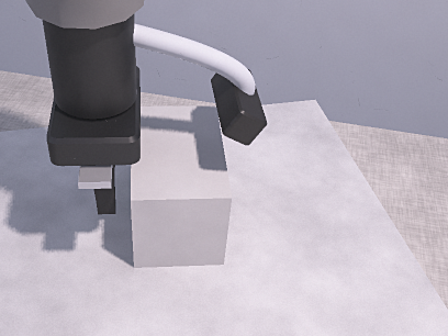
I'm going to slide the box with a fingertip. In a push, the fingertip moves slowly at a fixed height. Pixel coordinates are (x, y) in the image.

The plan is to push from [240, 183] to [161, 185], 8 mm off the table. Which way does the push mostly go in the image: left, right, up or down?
left

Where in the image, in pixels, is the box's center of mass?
[176, 183]

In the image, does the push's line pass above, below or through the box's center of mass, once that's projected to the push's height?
Above it

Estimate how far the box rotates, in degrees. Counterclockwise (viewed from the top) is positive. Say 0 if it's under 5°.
39
